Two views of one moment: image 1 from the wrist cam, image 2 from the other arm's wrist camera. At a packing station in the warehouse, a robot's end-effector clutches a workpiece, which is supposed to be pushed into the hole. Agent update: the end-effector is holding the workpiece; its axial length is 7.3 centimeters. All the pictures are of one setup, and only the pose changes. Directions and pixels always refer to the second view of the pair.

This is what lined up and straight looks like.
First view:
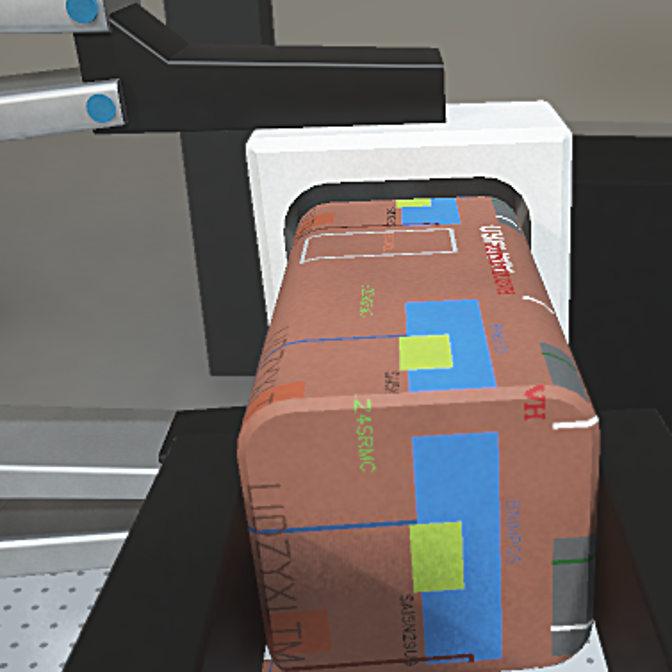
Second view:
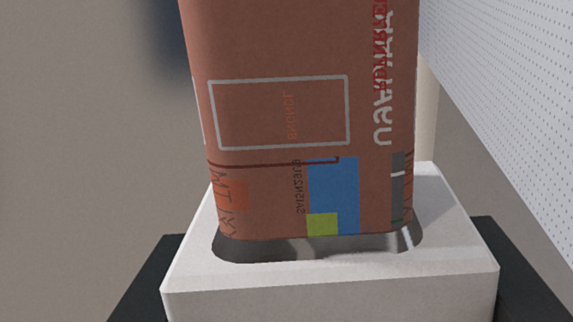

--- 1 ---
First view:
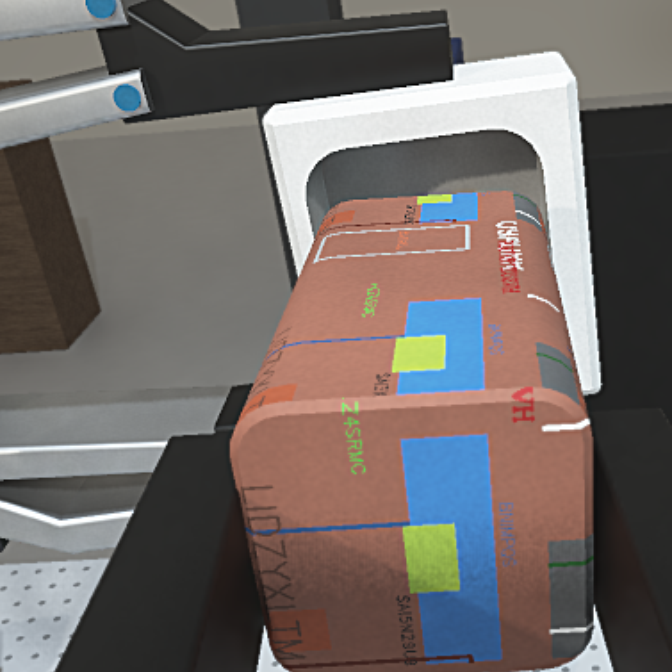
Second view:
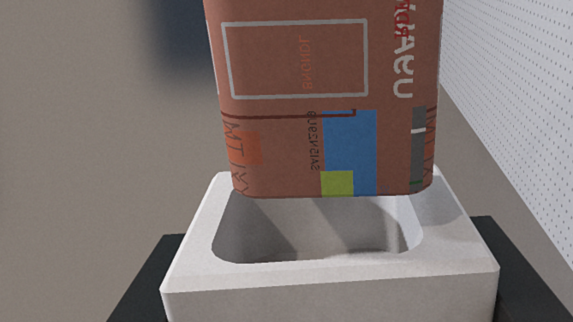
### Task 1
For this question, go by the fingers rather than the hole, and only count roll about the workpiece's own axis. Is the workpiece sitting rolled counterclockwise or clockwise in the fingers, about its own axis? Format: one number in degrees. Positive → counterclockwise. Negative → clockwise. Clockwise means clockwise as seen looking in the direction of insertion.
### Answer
+2
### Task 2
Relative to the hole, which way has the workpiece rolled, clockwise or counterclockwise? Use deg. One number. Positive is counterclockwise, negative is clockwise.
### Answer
-4
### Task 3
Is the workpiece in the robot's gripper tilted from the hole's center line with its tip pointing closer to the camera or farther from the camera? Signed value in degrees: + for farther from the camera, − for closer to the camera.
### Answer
+1
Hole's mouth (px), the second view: x=317, y=209
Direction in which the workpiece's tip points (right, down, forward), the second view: [0.03, 0.87, 0.49]
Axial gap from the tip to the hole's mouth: 11 mm

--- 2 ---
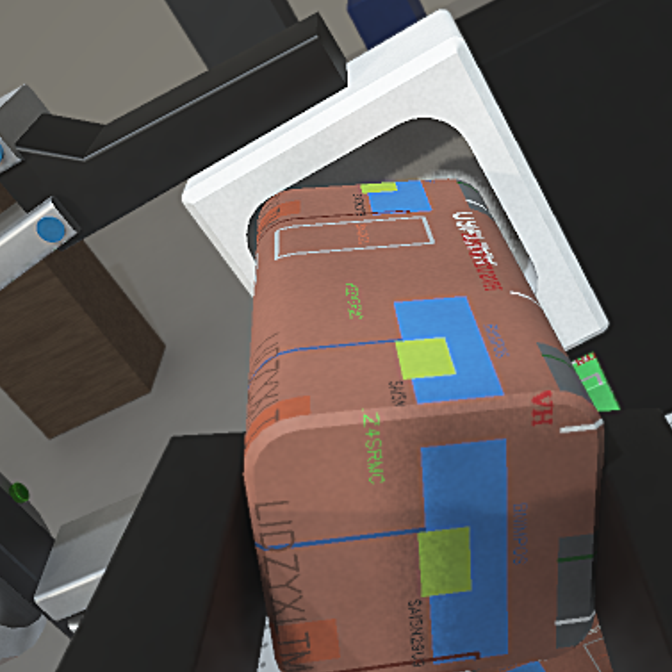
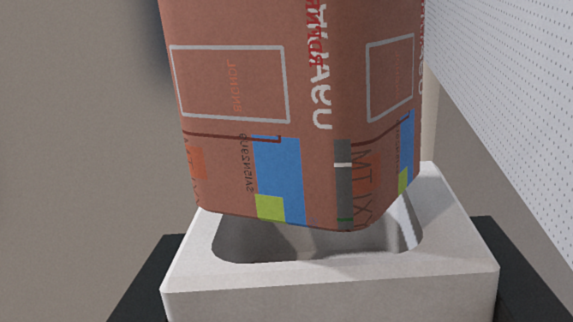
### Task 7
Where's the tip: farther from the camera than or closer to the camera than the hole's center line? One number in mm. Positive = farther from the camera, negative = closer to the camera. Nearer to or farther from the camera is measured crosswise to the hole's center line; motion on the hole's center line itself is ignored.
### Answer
-4
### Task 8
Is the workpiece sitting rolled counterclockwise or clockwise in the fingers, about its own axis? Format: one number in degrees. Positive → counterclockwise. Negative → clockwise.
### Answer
0
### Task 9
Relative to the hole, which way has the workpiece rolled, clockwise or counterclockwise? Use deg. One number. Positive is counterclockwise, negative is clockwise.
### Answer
-27
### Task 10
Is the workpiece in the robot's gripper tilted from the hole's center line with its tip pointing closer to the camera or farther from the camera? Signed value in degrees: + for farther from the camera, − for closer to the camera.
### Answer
-3
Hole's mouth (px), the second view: x=317, y=209
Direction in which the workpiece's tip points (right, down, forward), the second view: [0.03, 0.90, 0.43]
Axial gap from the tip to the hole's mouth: 7 mm
